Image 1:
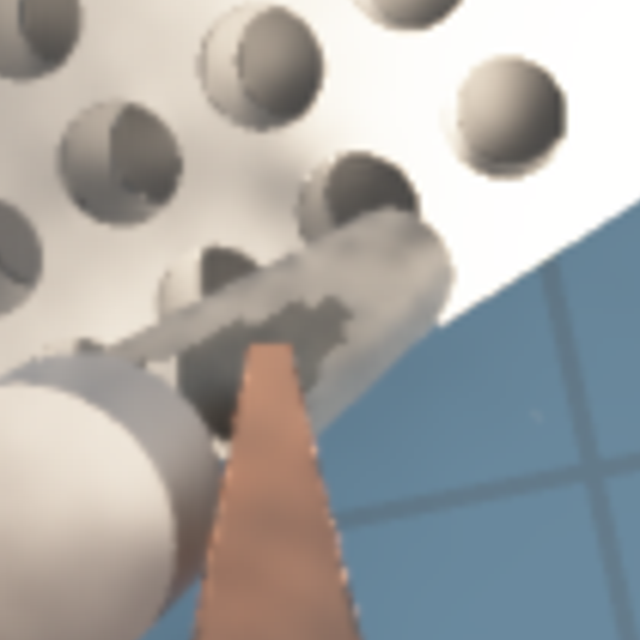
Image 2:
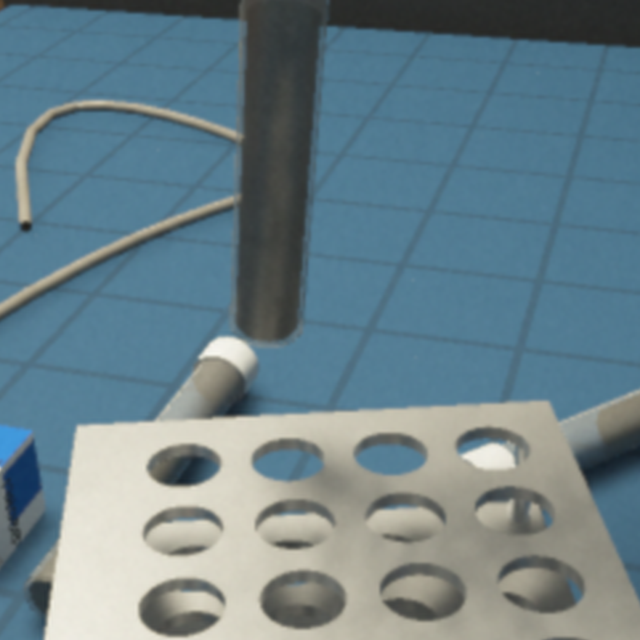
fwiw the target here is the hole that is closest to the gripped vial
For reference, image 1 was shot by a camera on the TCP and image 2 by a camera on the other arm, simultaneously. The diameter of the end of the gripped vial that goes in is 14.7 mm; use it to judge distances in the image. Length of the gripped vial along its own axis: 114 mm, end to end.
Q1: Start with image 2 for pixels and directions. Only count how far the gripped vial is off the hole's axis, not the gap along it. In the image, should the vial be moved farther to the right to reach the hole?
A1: Yes
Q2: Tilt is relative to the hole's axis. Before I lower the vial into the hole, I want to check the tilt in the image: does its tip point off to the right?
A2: No
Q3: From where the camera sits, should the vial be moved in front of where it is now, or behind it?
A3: in front
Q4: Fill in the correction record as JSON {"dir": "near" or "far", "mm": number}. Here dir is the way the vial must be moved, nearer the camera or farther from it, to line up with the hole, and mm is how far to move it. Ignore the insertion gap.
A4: {"dir": "near", "mm": 7}
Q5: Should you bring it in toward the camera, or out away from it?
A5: In toward the camera
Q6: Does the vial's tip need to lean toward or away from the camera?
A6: It needs to lean toward the camera.
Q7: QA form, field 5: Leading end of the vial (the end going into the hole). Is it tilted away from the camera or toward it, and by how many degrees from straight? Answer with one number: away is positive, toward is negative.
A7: 3°
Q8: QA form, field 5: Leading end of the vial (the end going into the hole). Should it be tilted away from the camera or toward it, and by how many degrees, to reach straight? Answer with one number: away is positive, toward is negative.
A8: -3°
